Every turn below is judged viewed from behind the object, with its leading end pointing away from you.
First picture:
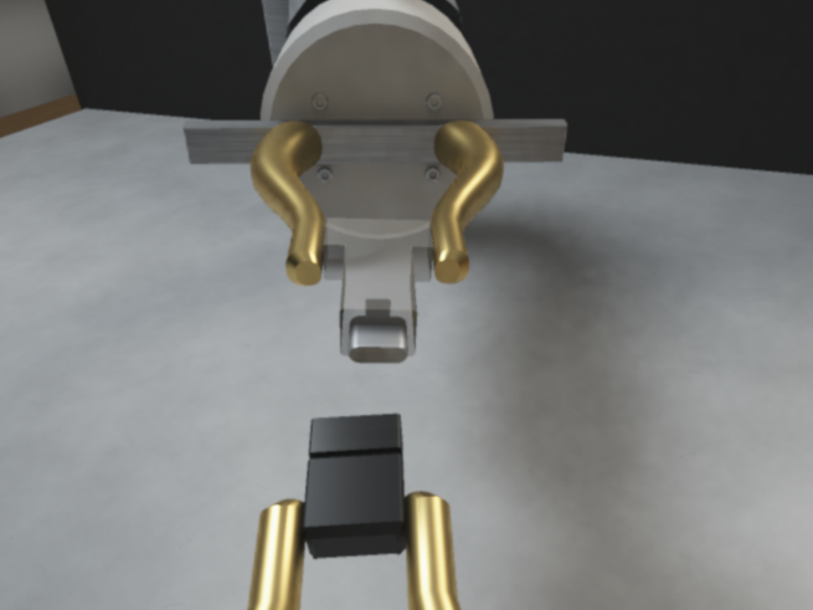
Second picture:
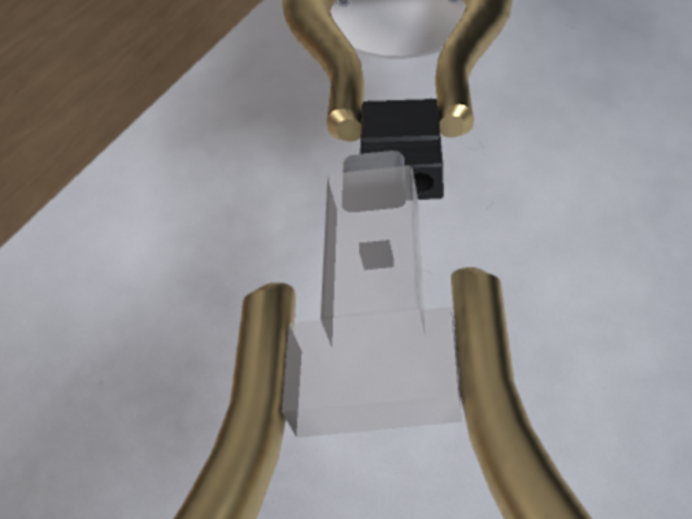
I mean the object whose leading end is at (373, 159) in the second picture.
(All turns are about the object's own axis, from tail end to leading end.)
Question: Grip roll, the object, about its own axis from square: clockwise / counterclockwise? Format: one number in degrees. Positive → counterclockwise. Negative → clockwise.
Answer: 2
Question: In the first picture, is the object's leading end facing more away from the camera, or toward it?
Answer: toward
